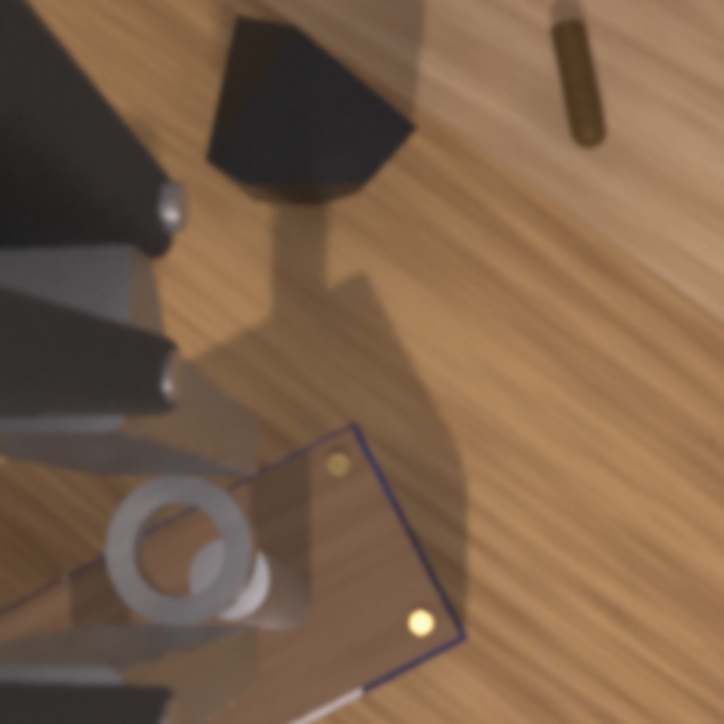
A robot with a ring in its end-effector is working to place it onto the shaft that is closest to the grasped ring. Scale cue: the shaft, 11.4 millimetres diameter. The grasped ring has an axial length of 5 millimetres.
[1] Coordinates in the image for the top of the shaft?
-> (228, 578)

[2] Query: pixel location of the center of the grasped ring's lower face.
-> (186, 550)

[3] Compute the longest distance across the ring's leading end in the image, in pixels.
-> 147 px

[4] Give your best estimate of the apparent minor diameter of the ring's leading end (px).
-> 141 px

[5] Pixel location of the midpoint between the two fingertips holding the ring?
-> (174, 550)

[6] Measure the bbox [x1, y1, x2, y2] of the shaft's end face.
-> [189, 538, 268, 618]

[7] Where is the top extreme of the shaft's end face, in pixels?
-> (229, 538)

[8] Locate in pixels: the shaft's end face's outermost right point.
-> (268, 578)

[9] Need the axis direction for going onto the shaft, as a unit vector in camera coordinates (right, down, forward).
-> [-0.07, 0.09, 0.99]

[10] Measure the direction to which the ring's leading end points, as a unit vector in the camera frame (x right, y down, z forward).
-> [-0.03, 0.00, 1.00]

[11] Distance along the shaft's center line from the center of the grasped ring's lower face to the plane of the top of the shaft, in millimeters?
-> Can't tell exactly when looking along the axis: probably 0 to 16 mm. A look from the side would settle it.

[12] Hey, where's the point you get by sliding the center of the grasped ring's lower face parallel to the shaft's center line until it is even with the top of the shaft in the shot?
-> (196, 555)

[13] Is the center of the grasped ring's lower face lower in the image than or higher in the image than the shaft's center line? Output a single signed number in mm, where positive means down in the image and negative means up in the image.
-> -3.3

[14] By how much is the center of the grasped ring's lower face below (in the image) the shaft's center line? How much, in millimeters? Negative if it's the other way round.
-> -3.3

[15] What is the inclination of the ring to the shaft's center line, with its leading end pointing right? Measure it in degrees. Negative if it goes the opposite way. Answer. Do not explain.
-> 2.3
